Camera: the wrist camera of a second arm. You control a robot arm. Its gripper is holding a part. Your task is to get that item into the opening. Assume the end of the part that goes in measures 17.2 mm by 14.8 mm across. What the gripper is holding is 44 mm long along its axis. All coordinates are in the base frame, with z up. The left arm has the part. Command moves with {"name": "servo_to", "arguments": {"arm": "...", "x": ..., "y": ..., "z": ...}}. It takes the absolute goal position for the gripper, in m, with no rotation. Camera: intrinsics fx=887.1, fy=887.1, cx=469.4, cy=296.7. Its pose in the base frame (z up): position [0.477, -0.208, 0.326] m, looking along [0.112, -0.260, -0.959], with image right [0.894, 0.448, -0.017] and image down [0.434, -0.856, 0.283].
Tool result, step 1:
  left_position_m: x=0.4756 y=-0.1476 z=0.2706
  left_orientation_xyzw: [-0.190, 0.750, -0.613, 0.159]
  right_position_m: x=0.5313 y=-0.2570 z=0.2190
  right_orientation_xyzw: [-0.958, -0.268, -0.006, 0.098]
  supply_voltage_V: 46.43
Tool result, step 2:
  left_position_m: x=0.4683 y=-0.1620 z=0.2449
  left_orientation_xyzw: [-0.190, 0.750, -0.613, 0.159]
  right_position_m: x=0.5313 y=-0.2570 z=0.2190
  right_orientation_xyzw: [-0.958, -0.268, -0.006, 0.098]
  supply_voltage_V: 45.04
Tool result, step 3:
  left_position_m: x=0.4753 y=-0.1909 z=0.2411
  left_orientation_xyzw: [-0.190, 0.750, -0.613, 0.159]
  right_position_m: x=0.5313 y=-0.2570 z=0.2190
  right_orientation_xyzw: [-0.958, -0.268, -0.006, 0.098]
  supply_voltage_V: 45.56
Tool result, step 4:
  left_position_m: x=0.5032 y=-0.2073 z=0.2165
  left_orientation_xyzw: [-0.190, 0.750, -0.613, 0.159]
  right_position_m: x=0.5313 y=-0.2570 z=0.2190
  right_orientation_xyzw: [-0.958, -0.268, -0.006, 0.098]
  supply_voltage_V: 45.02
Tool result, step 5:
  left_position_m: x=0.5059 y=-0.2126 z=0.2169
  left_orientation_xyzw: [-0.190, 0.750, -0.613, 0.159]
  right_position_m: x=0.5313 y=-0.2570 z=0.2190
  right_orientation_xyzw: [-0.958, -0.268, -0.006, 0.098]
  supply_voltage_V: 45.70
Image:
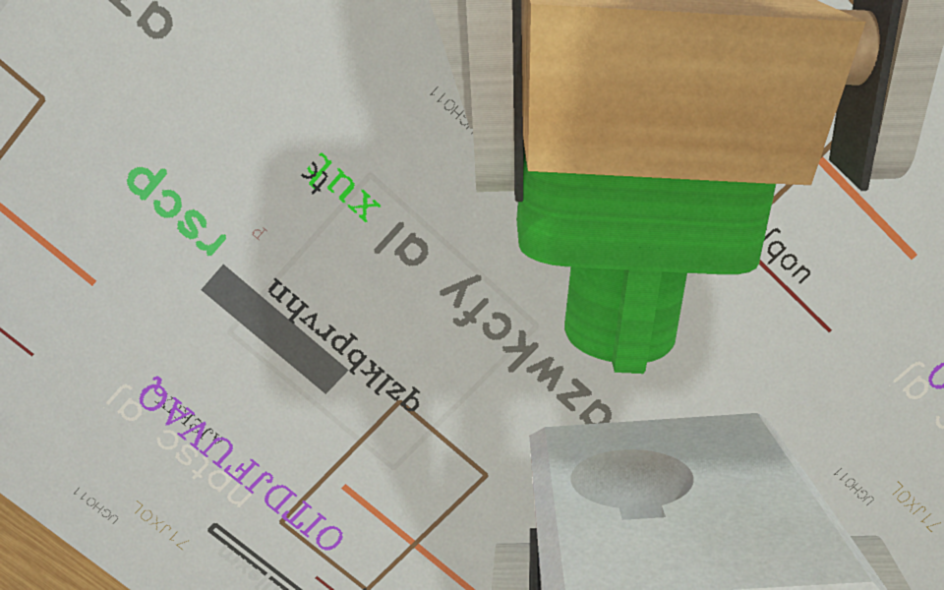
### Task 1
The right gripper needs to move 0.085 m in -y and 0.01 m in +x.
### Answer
{"name": "servo_to", "arguments": {"arm": "right", "x": 0.5413, "y": -0.3420, "z": 0.2190}}

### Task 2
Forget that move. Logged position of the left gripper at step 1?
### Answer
x=0.4756 y=-0.1476 z=0.2706
